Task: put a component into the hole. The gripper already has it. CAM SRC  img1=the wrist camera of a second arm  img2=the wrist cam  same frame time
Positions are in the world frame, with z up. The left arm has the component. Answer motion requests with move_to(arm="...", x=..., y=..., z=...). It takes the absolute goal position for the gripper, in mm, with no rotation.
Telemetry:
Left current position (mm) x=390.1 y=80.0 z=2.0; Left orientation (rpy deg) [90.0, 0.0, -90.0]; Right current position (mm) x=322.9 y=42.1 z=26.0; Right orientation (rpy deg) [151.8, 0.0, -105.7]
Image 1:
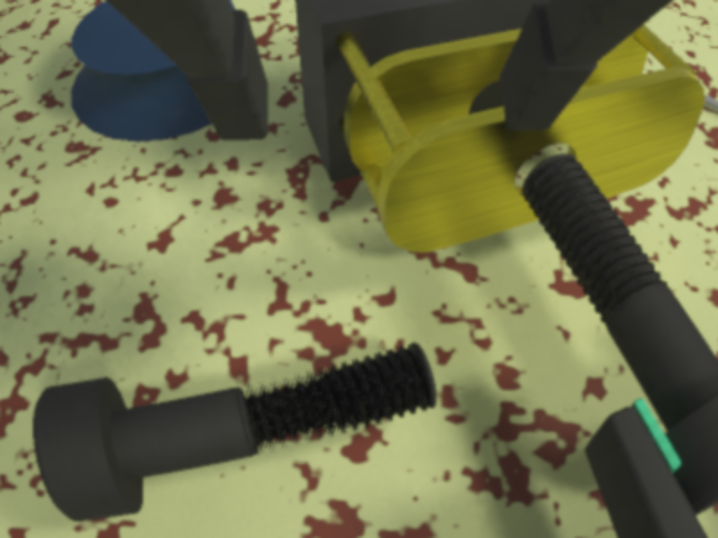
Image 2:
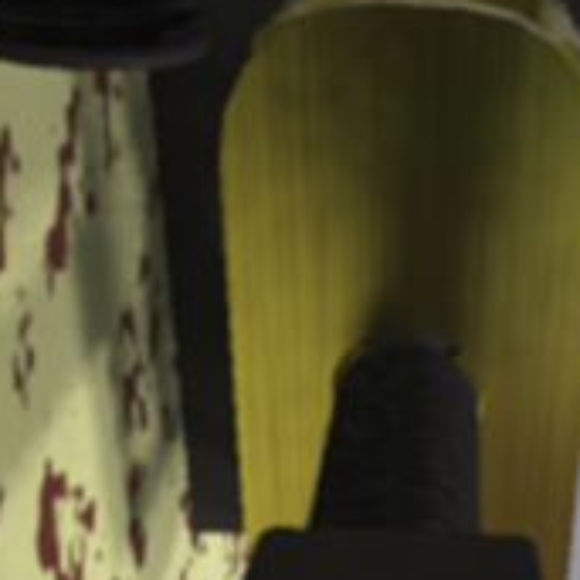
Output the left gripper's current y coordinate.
80.0 mm
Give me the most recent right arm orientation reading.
[151.8, 0.0, -105.7]
